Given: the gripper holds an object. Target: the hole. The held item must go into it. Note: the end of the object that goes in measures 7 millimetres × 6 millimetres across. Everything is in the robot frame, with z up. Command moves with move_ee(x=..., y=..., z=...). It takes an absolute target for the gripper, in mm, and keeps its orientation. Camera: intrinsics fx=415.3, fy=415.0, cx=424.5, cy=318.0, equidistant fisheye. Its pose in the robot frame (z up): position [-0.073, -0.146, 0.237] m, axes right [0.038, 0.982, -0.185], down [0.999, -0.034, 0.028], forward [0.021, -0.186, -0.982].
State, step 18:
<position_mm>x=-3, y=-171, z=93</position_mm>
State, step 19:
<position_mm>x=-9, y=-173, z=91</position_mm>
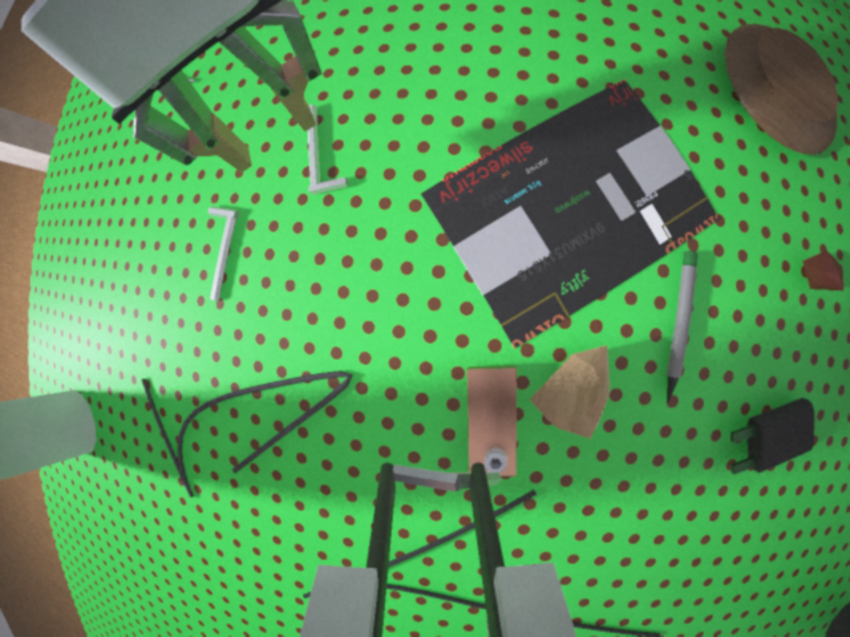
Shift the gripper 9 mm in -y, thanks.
move_ee(x=-9, y=-182, z=91)

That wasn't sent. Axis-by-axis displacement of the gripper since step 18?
x=-6, y=-2, z=-2

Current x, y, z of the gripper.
x=-9, y=-173, z=91
